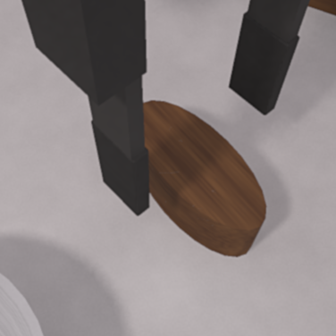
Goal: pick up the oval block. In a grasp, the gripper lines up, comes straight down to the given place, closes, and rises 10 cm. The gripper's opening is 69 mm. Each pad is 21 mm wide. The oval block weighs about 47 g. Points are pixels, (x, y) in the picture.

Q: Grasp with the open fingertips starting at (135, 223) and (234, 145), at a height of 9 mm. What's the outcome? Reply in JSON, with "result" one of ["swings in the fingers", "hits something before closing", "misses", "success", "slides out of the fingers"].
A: {"result": "success"}
